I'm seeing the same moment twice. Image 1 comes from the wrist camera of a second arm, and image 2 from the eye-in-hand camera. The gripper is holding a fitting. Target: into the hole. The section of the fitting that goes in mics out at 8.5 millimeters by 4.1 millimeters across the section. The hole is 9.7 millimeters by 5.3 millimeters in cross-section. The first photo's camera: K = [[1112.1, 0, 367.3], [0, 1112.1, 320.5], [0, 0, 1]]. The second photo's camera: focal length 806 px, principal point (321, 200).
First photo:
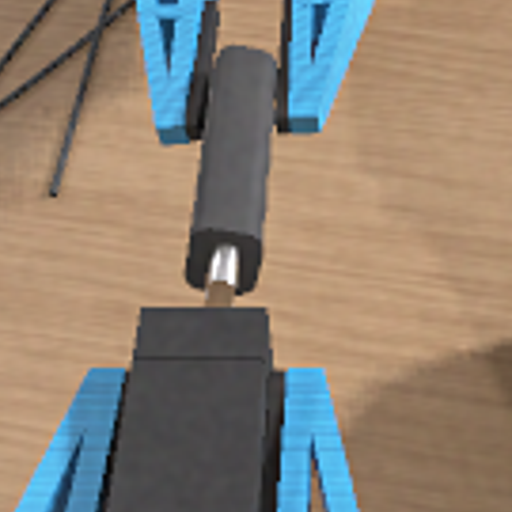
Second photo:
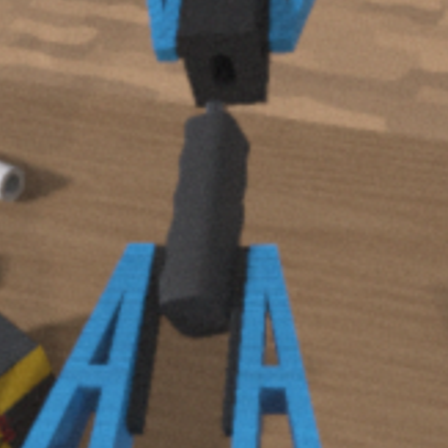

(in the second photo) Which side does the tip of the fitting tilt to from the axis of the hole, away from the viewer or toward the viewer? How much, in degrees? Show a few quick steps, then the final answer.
Tip at (220, 113)
50 mm back along its center line: (196, 316)
If it were straight, that would be at (196, 316)
The difference has a component of 0.0 px away from the viewer
At about 3.02 px/mm, that's 0.0 / 3.02 = 0.0 mm
Its tail end leans asin(0.0 / 50) = 0° that way
So: 0°

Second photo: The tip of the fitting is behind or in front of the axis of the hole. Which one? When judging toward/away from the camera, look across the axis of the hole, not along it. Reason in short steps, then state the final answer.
The second photo: tip at (220, 113), hole at (223, 71)
The first photo: tip at (219, 298), hole at (212, 355)
Let g be the gap along the axis, d the offset away from the second photo's camera, and s the offset to the right in the second photo
s ≈ 0.6 mm
In the second photo it looks 8.8 mm out along the axis: 0.67 g + 0.74 d = 8.8
In the first photo it looks 8.4 mm out along the axis: 0.8 g - 0.54 d - 0.26 s = 8.4
Solving: g = 11.6 mm, d = 1.4 mm
So: Behind

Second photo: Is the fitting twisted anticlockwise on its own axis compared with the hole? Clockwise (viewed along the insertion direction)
Yes

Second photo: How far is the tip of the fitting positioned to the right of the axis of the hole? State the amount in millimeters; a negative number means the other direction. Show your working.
Tip at (220, 113), hole at (223, 71)
Gap along the axis ≈ 11.6 mm
Pushed straight in, it lands at (225, 76)
Its miss has a component of 2.7 px to the right
Scale that way ≈ 4.55 px/mm
Offset = 2.7 / 4.55 = 0.6 mm
So: 0.6

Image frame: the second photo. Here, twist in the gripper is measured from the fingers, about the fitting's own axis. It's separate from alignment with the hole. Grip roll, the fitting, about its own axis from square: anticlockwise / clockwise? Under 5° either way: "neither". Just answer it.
Anticlockwise

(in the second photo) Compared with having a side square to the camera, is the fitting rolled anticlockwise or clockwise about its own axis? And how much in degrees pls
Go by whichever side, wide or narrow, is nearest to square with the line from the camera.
Anticlockwise, 29°
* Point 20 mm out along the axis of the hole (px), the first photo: (224, 248)
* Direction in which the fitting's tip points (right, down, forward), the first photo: [0.00, 0.78, -0.63]
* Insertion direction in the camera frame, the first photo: [0.00, 0.78, -0.63]
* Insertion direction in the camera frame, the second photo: [0.00, -0.77, 0.64]
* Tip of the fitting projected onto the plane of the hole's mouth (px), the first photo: (212, 362)
